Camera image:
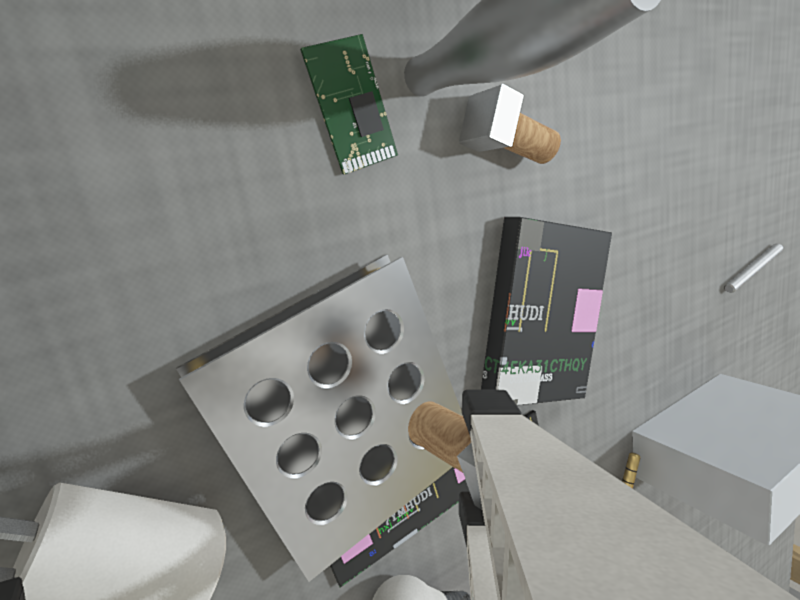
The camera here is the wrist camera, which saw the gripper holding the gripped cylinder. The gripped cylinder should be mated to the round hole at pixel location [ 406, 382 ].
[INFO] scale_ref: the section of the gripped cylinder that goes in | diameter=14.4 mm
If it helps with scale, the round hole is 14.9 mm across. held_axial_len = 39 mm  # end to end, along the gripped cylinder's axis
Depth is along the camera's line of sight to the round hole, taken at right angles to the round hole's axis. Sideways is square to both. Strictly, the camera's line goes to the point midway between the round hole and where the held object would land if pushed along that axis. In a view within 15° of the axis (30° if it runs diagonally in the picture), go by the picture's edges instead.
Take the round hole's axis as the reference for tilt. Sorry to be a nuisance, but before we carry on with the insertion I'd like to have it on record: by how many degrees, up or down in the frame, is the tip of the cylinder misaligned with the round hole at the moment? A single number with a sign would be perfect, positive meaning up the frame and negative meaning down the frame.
-4.1°
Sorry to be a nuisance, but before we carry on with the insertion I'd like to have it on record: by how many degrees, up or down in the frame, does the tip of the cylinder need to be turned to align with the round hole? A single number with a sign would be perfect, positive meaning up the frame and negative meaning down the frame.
+4.1°
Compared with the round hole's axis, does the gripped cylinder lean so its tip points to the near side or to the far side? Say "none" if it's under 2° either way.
near side
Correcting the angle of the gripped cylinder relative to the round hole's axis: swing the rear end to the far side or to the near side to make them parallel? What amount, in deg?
near side, 6.3°
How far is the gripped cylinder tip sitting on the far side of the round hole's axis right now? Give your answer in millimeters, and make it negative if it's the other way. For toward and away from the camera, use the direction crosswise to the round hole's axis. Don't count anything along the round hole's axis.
-5
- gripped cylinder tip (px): (425, 422)
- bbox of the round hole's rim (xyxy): [389, 363, 422, 401]
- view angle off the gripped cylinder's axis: 47.0°
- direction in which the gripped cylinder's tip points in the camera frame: [-0.60, -0.16, 0.78]
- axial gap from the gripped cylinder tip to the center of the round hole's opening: 27 mm
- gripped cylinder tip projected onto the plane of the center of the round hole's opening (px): (385, 394)
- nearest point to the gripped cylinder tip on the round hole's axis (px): (448, 408)
